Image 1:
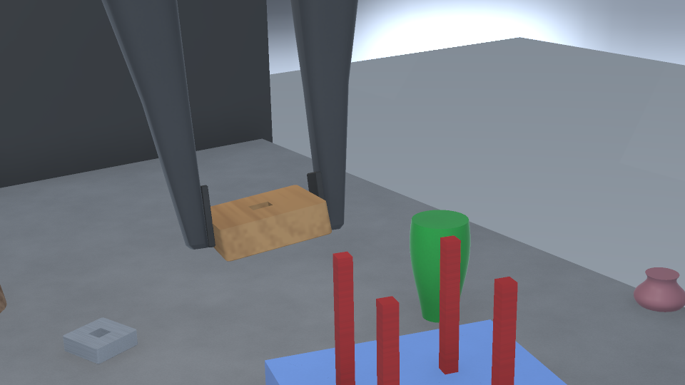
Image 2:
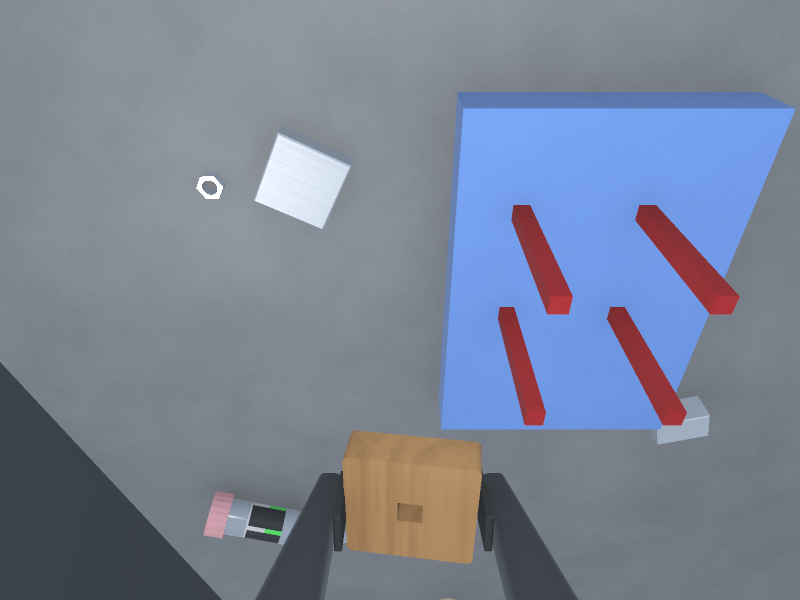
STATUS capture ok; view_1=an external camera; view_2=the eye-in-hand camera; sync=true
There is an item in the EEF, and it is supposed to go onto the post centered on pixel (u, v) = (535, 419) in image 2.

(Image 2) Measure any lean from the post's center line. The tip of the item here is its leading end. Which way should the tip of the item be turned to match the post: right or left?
Left

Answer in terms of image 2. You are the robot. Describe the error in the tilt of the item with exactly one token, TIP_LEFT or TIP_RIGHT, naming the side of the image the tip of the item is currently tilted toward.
TIP_RIGHT

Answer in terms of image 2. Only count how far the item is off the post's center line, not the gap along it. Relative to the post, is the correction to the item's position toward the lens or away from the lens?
Away from the lens

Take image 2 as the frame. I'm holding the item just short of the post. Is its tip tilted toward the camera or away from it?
Away from the camera.

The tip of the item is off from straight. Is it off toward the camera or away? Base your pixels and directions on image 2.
away

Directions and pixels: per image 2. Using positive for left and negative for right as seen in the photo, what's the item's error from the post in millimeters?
+41 mm

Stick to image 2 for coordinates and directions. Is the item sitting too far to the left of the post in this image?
Yes

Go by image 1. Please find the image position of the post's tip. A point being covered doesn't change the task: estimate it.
(387, 300)

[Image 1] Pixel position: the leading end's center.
(267, 236)

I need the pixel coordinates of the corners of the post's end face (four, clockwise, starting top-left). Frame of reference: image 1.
(376, 298), (392, 295), (399, 302), (382, 305)

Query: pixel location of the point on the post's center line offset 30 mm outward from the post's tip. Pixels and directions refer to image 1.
(387, 223)

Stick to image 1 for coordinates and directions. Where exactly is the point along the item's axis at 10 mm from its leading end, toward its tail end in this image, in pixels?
(261, 208)

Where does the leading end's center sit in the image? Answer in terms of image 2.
(413, 483)

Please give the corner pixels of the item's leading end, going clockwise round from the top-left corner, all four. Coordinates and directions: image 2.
(350, 429), (482, 441), (472, 532), (354, 519)

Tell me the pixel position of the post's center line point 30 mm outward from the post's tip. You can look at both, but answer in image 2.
(555, 493)

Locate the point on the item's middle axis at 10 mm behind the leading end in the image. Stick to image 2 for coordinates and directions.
(410, 510)

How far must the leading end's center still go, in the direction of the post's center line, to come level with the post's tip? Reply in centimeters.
3.0 cm

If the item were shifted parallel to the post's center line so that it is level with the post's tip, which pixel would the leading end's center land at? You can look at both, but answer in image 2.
(411, 409)

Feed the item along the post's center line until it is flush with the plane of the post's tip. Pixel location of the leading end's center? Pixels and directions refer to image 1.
(270, 314)

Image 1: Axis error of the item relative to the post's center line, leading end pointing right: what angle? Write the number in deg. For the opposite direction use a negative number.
+9

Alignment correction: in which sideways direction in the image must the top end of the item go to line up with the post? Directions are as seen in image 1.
Right
